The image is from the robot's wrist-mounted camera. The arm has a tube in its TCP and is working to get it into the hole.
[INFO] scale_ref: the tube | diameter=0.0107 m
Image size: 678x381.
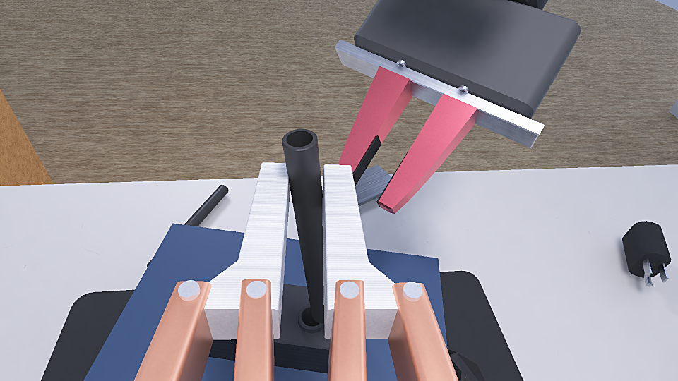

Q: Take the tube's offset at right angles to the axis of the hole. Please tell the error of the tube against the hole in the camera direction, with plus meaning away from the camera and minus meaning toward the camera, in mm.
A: -3 mm

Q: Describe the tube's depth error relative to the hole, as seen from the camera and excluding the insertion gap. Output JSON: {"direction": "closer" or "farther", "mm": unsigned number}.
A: {"direction": "closer", "mm": 3}

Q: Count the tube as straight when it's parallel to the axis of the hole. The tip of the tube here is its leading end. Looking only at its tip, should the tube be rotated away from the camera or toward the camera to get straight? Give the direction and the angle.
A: Toward the camera, 2°

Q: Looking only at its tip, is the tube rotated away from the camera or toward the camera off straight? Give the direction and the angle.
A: Away from the camera, 2°

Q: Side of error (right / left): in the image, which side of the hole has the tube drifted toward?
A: Right

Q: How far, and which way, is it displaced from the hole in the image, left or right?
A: 5 mm right

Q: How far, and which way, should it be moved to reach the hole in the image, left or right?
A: 5 mm left

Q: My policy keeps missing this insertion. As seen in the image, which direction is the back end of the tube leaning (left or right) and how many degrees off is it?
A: Left, 6 degrees

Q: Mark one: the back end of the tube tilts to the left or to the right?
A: left

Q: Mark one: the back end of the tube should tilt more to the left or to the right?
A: right
